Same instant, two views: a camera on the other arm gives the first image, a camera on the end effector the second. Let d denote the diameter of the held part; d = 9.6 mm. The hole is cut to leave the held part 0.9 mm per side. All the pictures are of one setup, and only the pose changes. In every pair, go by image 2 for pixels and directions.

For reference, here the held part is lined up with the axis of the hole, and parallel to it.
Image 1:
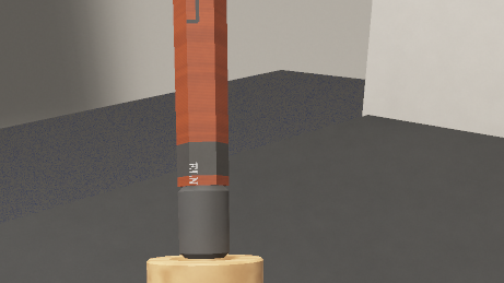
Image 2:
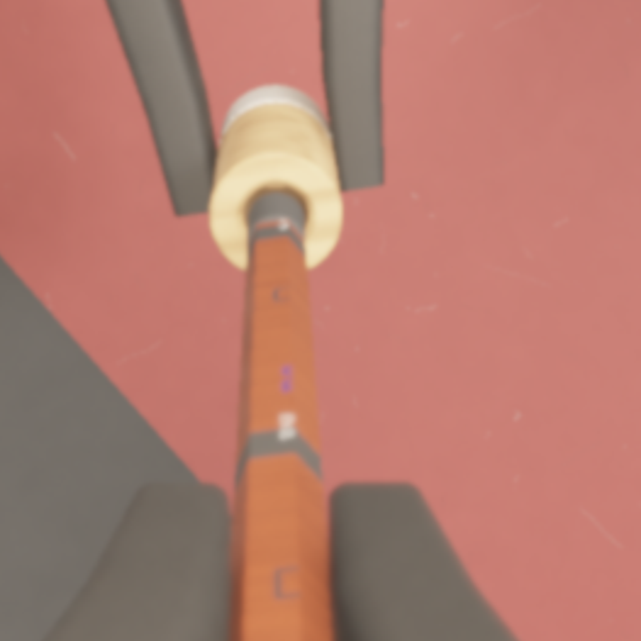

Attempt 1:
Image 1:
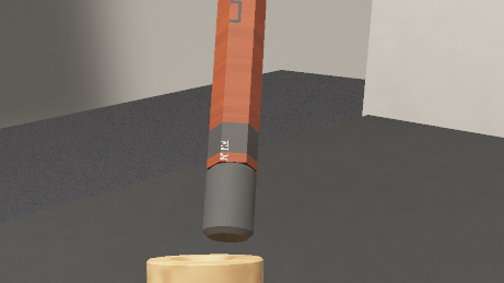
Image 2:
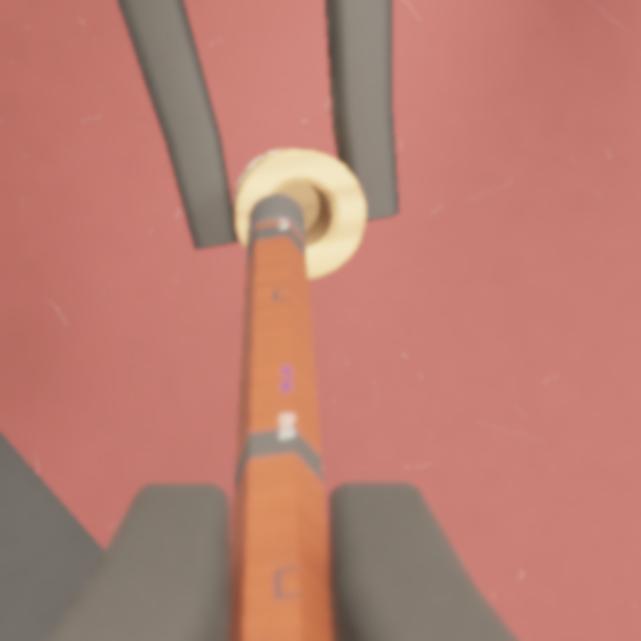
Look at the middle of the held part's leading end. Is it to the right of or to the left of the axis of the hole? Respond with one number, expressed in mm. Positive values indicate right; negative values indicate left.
-4.4
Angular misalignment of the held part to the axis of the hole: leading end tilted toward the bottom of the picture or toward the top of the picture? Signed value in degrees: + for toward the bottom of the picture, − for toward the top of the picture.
-16
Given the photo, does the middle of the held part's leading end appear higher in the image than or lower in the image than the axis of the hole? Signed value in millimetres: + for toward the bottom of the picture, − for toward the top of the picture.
0.1
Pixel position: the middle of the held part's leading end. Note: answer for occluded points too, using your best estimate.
(275, 218)
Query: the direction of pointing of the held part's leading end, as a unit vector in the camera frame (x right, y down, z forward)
[0.02, -0.43, 0.90]
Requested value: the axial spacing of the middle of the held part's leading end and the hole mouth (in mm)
3.8

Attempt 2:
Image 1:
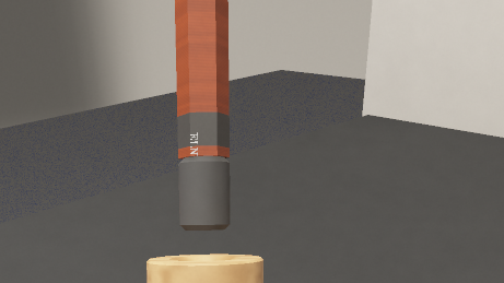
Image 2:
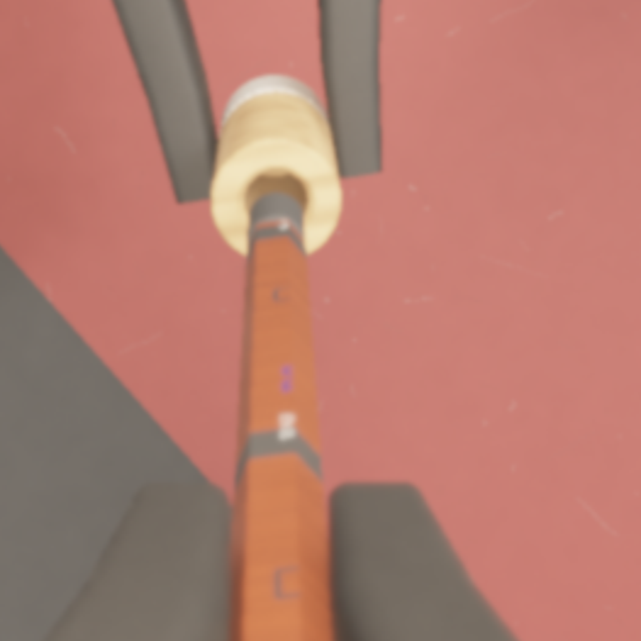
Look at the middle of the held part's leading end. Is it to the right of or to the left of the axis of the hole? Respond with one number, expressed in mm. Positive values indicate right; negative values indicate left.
-0.1
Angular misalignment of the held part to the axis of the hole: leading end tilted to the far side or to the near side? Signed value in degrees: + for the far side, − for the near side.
0
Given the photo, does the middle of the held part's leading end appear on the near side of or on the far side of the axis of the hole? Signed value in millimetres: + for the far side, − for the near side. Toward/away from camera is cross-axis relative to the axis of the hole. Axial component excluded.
0.8
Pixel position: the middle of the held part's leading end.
(275, 218)
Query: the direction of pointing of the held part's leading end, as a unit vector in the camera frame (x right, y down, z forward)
[0.02, -0.43, 0.90]
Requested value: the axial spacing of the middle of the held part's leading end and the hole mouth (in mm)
5.4

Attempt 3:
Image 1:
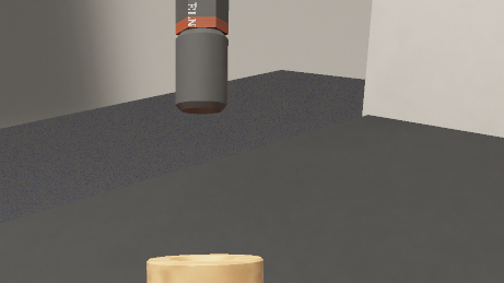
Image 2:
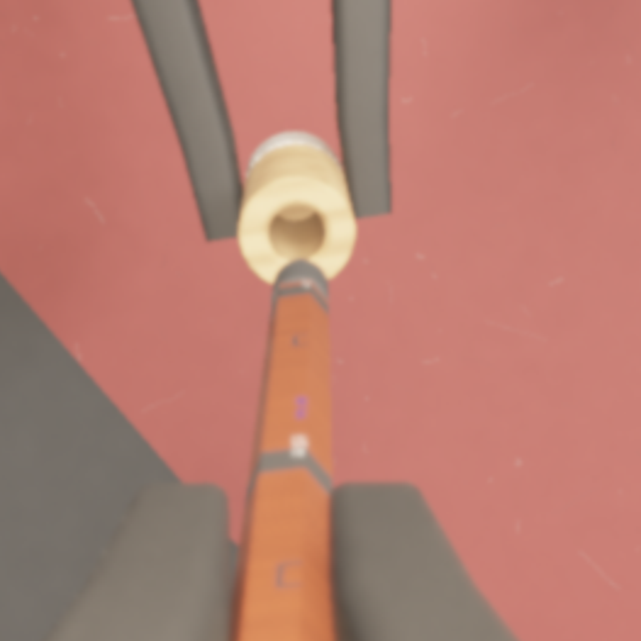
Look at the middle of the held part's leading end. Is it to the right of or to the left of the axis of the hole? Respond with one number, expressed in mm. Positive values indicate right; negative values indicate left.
0.3
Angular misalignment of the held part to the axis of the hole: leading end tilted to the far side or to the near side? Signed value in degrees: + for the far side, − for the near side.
1
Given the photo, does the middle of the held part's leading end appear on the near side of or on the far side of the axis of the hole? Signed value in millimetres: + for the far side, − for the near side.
1.5
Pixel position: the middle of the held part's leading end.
(300, 284)
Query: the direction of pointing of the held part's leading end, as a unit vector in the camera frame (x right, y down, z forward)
[0.06, -0.32, 0.94]
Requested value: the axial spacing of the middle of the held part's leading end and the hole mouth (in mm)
27.3
